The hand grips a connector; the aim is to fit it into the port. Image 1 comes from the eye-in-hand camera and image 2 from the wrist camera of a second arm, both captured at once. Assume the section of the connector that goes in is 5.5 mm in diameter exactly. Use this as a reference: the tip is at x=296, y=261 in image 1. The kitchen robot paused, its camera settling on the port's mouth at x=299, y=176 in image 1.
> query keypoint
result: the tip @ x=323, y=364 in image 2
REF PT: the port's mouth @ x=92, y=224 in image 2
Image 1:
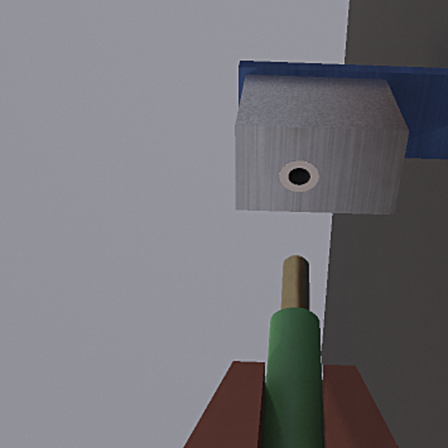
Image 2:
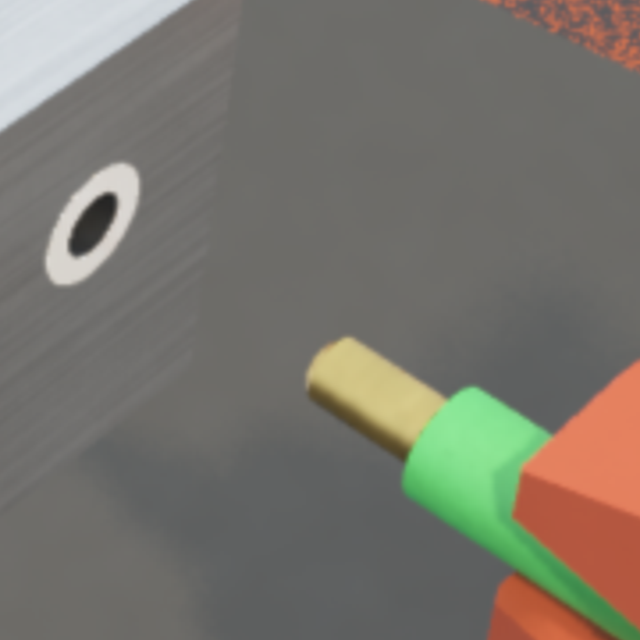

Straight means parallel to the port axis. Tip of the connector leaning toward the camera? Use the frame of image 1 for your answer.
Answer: Yes
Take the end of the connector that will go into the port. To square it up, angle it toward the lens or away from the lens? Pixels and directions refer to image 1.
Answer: Away from the lens
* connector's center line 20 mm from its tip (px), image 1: x=293, y=390
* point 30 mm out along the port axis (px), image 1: x=302, y=301
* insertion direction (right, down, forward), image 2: [-0.72, -0.50, 0.48]
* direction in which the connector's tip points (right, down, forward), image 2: [-0.70, -0.49, 0.52]
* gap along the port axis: 22.3 mm
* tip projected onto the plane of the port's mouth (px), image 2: x=93, y=214
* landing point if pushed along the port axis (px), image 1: x=294, y=176
